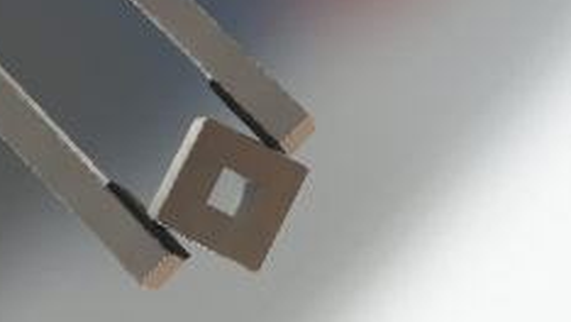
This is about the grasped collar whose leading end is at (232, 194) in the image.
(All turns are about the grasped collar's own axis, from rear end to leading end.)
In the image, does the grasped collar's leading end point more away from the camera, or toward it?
Toward
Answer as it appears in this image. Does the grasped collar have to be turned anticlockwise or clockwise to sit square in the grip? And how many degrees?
Clockwise, 17.5°
